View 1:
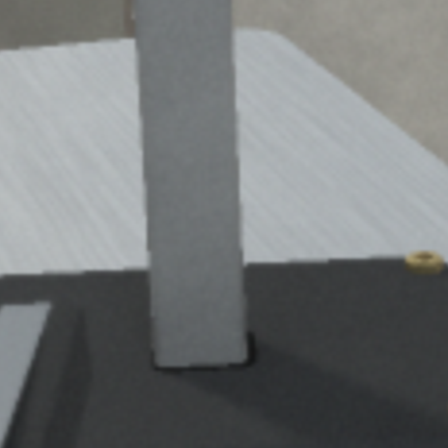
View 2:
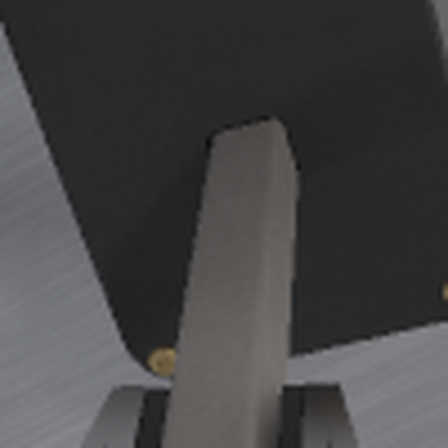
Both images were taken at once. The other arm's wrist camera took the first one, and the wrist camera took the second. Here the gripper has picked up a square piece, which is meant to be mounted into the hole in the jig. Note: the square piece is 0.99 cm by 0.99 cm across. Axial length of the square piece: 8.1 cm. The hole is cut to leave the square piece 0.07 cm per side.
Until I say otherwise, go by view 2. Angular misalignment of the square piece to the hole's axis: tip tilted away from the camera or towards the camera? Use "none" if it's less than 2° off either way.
none
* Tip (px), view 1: [199, 348]
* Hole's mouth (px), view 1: [203, 350]
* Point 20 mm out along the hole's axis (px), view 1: [194, 176]
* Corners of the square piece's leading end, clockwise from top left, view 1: [153, 333], [243, 329], [247, 363], [154, 367]
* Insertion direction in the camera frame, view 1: [0.00, 0.92, 0.39]
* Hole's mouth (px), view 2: [253, 160]
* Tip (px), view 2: [255, 157]
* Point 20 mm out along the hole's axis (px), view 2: [246, 224]
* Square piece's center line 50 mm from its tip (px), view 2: [235, 340]
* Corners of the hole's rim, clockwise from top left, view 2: [202, 134], [282, 113], [304, 186], [226, 206]
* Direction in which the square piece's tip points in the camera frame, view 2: [0.00, -0.55, 0.83]
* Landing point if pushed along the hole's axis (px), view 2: [255, 157]
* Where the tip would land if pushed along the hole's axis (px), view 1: [200, 349]
